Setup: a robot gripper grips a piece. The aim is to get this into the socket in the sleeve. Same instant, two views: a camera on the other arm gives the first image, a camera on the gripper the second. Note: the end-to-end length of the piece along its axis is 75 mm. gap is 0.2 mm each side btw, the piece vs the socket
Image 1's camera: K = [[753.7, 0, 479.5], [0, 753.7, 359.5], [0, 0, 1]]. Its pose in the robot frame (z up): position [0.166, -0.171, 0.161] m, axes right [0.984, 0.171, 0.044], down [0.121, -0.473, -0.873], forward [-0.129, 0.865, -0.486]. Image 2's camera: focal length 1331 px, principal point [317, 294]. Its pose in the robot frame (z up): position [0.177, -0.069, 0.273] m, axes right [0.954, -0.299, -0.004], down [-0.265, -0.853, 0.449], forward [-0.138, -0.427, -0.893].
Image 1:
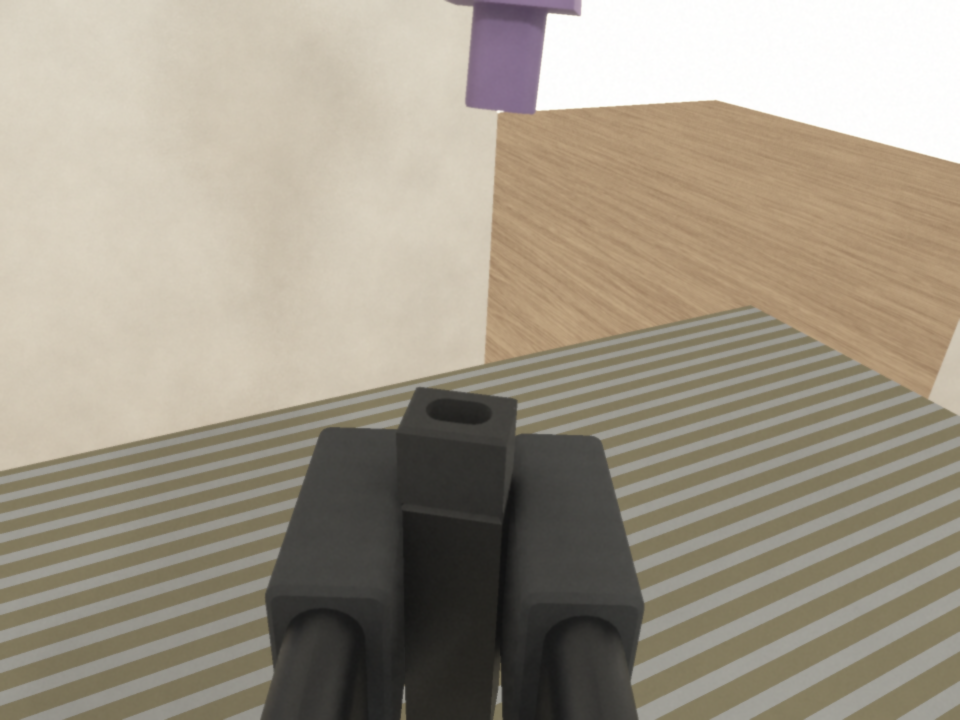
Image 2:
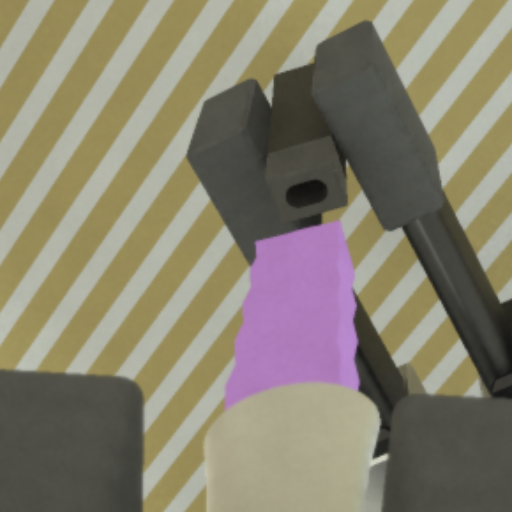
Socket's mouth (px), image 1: [459, 411]
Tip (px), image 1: [500, 110]
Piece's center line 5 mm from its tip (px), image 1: [508, 26]
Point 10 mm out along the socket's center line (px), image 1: [461, 290]
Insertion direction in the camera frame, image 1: [-0.03, 0.86, 0.52]
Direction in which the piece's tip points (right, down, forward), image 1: [-0.10, 0.93, 0.37]
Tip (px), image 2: [306, 240]
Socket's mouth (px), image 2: [306, 193]
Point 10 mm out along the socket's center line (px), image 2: [305, 232]
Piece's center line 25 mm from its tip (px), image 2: [300, 326]
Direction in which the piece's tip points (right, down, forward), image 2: [0.01, -0.32, 0.95]
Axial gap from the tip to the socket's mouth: 21 mm
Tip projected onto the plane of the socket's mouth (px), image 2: [308, 157]
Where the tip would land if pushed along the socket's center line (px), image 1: [488, 383]
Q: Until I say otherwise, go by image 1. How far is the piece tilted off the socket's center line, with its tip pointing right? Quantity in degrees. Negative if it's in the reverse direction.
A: -4
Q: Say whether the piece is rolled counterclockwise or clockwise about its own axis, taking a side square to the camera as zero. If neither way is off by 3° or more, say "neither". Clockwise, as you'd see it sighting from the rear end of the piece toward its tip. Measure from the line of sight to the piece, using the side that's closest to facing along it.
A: Clockwise
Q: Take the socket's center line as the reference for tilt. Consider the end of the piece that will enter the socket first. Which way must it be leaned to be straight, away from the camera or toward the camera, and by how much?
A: Away from the camera, 10°
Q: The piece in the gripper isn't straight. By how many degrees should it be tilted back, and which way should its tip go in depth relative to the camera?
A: 10°, tip away from the camera
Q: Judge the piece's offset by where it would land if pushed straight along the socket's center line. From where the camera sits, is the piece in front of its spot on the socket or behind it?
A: behind
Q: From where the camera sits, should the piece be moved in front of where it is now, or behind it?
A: in front
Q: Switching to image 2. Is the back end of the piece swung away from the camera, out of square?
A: No
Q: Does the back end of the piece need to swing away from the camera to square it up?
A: Yes
